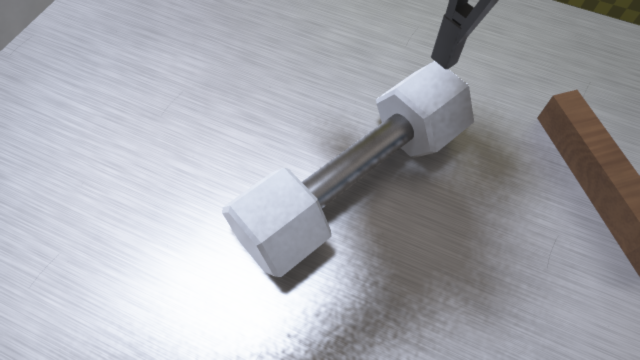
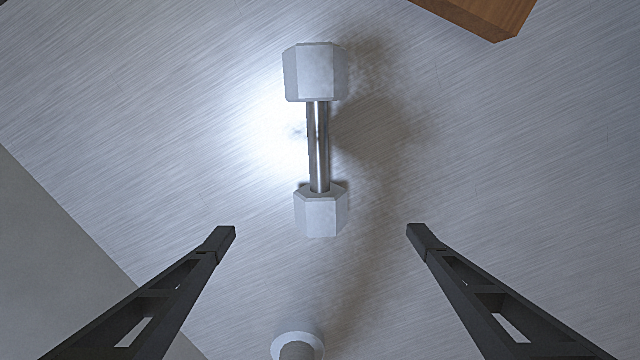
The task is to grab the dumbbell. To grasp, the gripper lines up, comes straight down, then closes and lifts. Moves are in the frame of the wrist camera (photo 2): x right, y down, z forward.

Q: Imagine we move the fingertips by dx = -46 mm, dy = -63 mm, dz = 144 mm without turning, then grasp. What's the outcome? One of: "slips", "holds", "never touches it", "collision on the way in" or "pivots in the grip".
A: collision on the way in

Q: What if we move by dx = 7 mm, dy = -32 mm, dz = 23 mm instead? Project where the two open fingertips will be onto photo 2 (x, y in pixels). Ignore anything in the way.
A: (261, 169) and (403, 167)

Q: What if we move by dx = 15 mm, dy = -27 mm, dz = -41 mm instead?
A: (234, 176) and (496, 172)
